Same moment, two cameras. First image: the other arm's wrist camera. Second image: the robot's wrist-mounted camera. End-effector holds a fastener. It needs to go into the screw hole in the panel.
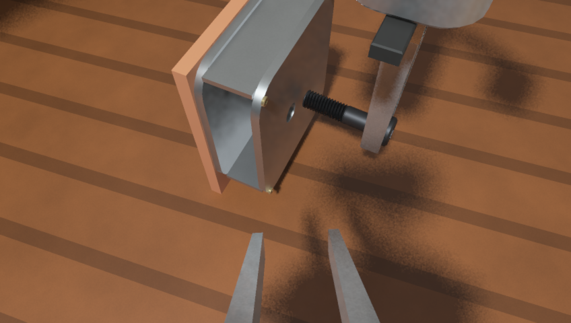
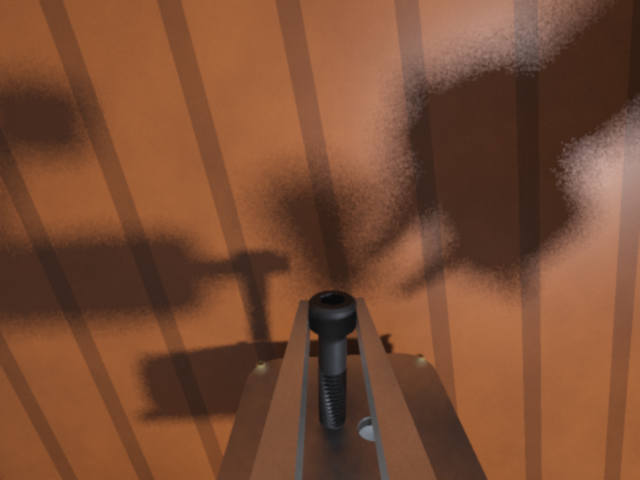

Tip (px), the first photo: [306, 98]
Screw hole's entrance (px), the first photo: [290, 112]
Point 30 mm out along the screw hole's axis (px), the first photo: [336, 129]
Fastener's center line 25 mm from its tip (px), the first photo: [342, 112]
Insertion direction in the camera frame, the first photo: [-0.90, -0.37, 0.23]
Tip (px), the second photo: [332, 419]
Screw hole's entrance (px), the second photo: [372, 428]
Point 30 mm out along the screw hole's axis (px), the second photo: [371, 369]
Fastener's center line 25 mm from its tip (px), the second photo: [332, 370]
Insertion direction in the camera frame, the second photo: [0.06, 0.95, 0.30]
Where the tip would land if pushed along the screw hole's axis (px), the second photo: [332, 424]
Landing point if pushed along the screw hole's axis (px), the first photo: [302, 96]
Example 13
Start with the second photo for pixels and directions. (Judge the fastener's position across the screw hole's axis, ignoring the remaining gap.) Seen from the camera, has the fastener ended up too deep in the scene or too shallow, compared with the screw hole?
Too deep
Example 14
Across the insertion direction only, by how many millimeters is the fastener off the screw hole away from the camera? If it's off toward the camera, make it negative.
+2.3 mm
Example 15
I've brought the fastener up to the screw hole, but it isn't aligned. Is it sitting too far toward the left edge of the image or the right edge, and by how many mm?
The left edge, 17.1 mm
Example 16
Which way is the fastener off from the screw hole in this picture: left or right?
left
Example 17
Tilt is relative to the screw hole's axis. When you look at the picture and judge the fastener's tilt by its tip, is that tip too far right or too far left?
The tip is too far left.
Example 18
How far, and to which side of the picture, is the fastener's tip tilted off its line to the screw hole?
3° to the left
